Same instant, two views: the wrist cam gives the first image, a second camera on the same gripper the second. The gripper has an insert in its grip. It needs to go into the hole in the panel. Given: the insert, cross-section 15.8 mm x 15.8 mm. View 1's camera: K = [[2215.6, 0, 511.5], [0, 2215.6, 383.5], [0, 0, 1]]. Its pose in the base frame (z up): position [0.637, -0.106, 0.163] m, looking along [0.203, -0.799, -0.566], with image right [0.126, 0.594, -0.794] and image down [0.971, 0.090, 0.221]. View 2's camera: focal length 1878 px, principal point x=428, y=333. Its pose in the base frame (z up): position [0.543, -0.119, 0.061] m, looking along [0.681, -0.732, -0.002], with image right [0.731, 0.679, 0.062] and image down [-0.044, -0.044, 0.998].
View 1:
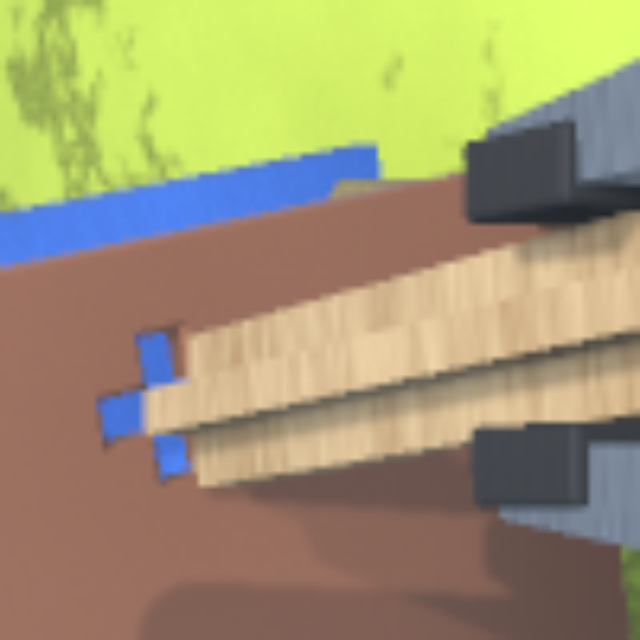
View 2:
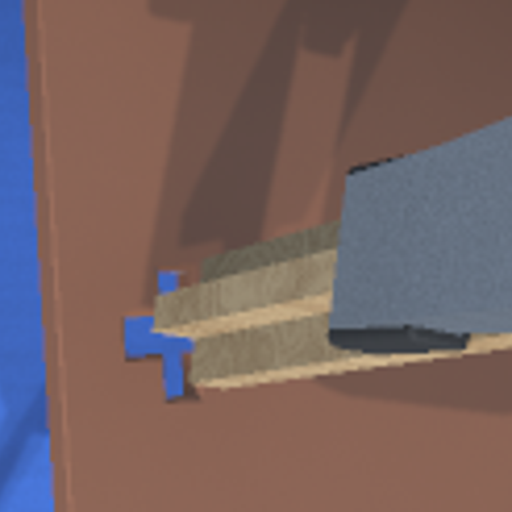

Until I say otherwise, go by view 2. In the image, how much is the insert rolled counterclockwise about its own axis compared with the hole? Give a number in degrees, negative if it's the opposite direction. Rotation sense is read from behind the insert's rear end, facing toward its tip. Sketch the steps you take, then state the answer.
Across its tip, its midline runs from x=205, y=386 to x=219, y=262
Matched to the hole, that would run from x=218, y=386 to x=207, y=261
So it's rolled about 12° clockwise
Answer: -12
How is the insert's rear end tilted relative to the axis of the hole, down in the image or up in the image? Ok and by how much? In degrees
up, 3 degrees
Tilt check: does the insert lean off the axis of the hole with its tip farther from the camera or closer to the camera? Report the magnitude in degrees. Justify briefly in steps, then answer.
If it were straight, the insert would be seen about 36° from end-on
It's seen about 25° from end-on
Its rear end leans 36 - 25 = 11° closer to the camera, so its tip points farther from the camera
Answer: farther, 11 degrees
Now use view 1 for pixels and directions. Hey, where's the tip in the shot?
x=212, y=411
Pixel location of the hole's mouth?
x=173, y=406
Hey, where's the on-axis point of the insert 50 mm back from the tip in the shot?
x=493, y=348
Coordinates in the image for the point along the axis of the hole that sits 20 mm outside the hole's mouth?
x=267, y=426
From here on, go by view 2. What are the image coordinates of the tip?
x=212, y=323
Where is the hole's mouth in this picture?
x=181, y=333
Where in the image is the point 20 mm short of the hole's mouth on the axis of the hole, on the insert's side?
x=278, y=326
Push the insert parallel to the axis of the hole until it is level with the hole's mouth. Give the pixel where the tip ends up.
x=181, y=326
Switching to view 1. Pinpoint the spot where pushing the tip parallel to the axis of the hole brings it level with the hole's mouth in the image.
x=181, y=405
